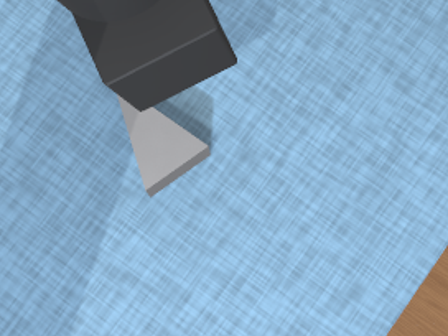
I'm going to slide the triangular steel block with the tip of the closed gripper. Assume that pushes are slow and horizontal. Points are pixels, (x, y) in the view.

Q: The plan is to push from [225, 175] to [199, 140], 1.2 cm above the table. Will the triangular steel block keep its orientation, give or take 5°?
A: No
